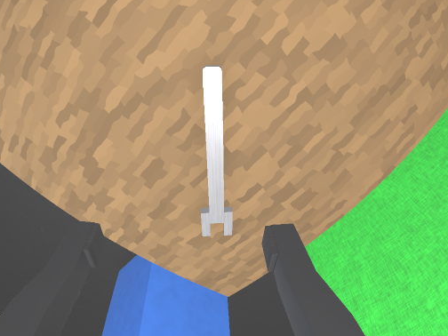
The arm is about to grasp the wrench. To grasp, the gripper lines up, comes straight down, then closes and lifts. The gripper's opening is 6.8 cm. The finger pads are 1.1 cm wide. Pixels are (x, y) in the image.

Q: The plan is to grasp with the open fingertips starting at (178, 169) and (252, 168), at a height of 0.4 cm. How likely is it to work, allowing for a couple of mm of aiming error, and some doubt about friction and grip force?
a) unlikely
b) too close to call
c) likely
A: c
